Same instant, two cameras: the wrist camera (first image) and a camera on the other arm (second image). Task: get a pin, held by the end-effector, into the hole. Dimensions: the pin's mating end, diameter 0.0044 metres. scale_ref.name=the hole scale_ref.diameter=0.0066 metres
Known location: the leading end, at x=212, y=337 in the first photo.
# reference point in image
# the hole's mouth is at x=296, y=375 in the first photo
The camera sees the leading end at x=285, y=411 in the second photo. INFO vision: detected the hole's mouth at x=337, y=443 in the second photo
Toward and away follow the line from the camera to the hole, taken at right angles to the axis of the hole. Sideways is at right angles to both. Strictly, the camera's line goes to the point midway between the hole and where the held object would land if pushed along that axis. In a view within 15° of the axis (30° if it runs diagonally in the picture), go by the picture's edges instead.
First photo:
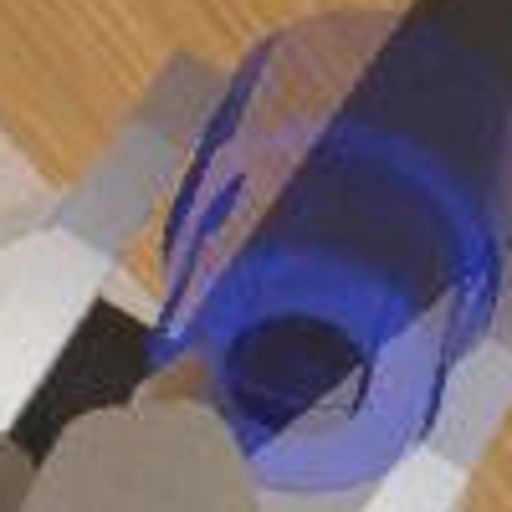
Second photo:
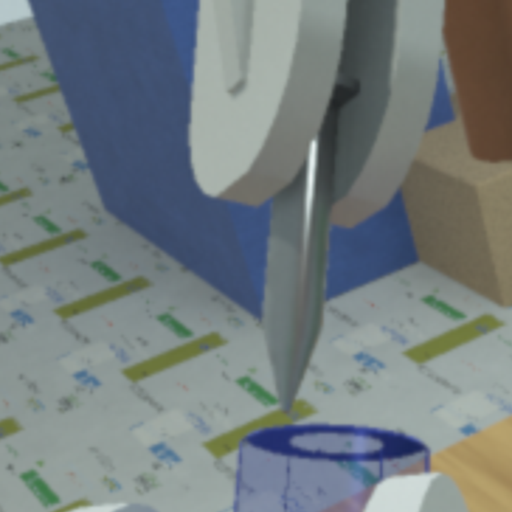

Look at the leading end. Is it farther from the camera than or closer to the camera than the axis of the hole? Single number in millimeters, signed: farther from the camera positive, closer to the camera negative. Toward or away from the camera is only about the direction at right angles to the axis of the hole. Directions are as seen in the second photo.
3
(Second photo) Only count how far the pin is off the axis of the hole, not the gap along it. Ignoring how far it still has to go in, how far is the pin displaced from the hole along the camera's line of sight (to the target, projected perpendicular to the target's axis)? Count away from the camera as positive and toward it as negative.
+3 mm
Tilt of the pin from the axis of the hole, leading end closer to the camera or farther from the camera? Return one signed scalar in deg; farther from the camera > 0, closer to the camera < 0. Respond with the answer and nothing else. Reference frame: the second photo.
0
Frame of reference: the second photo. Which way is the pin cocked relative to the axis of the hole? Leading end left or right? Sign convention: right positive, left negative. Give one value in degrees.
0
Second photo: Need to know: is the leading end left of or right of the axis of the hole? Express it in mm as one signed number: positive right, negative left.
-4
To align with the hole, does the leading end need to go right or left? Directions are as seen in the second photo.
Right
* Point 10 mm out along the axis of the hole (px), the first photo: x=257, y=496
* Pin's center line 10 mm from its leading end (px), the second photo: x=295, y=285
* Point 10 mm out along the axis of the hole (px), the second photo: x=346, y=313
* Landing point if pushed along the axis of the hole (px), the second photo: x=282, y=448
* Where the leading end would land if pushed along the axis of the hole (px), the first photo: x=225, y=306
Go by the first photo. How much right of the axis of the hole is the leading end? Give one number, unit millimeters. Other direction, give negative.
-4
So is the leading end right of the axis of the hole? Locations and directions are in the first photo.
No
